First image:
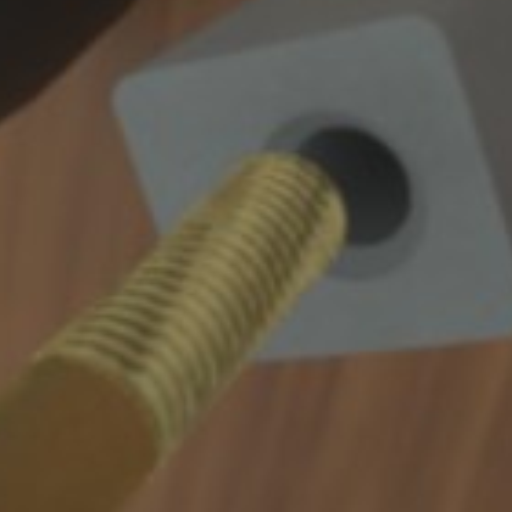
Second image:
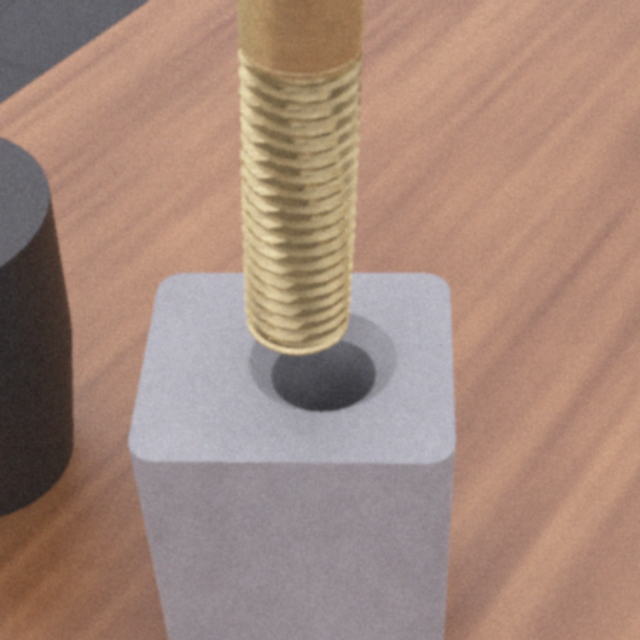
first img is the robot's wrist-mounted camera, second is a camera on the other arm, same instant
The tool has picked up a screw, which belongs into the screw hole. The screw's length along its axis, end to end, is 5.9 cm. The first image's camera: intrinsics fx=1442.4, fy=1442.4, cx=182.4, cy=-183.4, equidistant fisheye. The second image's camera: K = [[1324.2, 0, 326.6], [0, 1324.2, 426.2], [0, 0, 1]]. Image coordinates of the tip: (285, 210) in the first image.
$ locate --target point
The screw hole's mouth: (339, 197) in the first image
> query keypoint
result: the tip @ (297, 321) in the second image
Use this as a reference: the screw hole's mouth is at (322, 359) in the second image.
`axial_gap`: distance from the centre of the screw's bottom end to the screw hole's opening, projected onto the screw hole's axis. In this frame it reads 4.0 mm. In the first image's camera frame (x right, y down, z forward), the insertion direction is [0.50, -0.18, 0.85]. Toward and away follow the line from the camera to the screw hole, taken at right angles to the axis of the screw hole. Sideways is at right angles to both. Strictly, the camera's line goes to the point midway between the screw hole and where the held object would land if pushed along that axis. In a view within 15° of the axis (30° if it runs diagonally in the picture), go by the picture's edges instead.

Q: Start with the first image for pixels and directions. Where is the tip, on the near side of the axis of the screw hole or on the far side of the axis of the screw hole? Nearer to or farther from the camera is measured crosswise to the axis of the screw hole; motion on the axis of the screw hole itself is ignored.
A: far side
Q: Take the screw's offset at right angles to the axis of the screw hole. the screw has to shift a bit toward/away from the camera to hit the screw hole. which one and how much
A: toward, 1.5 mm
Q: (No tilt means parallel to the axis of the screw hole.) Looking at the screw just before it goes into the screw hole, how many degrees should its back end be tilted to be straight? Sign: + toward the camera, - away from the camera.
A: -2°
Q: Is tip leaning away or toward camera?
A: away
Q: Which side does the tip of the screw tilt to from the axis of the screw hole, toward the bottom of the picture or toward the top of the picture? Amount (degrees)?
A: up, 3 degrees
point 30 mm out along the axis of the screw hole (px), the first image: (129, 398)
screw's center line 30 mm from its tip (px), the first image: (83, 427)
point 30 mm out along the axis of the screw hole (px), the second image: (310, 87)
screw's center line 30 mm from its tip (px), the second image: (300, 41)
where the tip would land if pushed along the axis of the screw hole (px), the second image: (299, 351)
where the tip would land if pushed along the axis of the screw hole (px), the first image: (308, 189)
